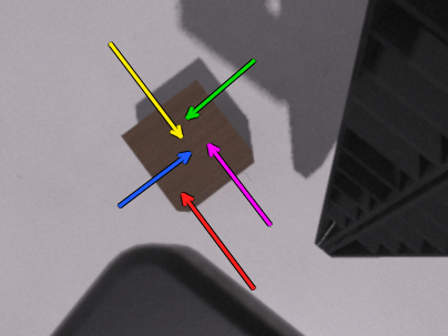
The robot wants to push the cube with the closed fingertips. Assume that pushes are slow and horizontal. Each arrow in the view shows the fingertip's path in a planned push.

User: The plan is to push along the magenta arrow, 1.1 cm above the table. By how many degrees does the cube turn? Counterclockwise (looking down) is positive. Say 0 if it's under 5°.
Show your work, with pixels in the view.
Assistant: The push goes from (269, 224) to (209, 145).
In the view, it goes mostly up.
The center of mass is at (192, 150).
The push's line passes right of the center of mass.
Pushing up, right of the center of mass, turns it counterclockwise.
Answer: 49
